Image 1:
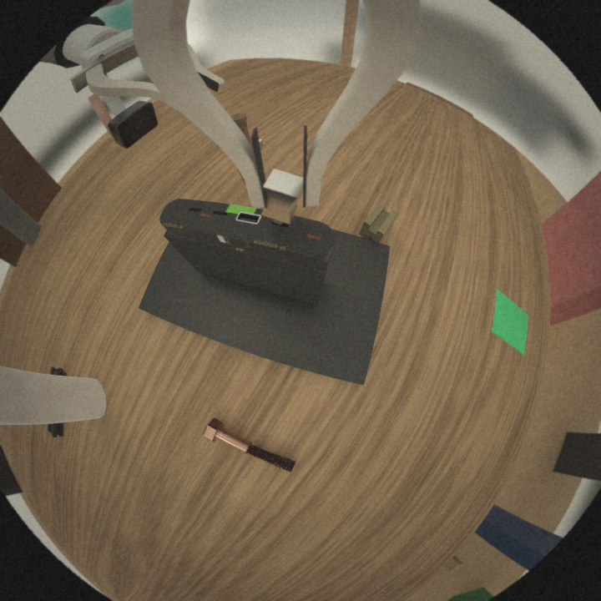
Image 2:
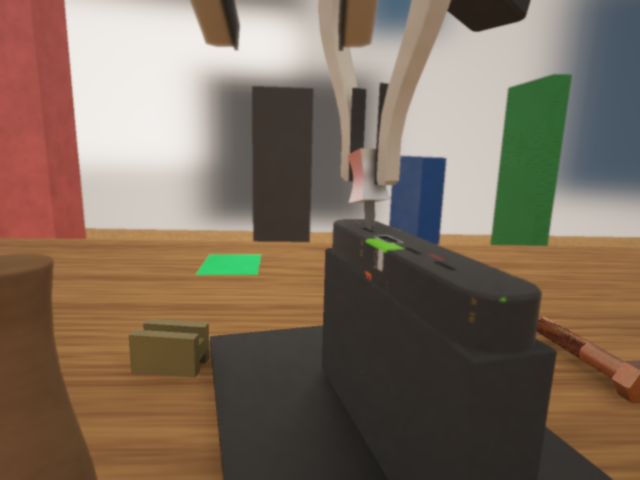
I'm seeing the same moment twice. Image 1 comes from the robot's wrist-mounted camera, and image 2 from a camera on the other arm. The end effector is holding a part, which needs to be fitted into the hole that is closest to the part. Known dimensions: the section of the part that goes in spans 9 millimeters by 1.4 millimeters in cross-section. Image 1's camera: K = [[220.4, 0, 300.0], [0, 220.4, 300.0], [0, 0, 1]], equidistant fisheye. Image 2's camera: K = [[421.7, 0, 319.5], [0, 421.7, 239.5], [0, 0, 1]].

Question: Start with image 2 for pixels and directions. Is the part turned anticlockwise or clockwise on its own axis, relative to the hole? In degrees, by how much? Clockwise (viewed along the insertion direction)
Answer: 0.1° clockwise

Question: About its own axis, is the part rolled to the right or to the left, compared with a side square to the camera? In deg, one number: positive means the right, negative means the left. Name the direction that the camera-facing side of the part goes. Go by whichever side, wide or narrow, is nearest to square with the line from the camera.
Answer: 23.3

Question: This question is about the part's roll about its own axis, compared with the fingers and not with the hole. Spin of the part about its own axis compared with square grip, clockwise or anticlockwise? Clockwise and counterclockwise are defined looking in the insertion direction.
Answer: Clockwise

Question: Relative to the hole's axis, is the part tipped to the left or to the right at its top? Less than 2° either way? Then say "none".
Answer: Left

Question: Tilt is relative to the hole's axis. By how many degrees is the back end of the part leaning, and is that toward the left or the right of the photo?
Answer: 4.8°, toward the left.

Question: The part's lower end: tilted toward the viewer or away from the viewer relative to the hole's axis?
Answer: Toward

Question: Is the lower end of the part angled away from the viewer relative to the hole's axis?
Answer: No

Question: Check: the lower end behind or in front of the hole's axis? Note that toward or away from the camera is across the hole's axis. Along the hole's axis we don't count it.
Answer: In front

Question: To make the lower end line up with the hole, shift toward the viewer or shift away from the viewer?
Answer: Away
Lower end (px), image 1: (277, 223)
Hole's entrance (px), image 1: (280, 224)
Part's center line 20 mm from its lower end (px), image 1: (281, 199)
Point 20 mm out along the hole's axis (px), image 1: (276, 199)
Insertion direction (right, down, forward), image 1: [0.00, 0.29, 0.96]
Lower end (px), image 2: (370, 229)
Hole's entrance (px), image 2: (368, 230)
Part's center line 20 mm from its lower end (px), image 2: (368, 181)
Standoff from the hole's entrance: 0.5 mm
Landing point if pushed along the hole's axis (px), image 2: (370, 230)
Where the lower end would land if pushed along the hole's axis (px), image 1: (277, 223)

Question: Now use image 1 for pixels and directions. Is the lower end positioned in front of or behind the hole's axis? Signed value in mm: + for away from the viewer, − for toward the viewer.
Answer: 0.5

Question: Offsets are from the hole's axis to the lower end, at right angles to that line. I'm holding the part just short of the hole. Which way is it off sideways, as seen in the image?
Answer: Left.

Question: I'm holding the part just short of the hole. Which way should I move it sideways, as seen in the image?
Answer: Right.
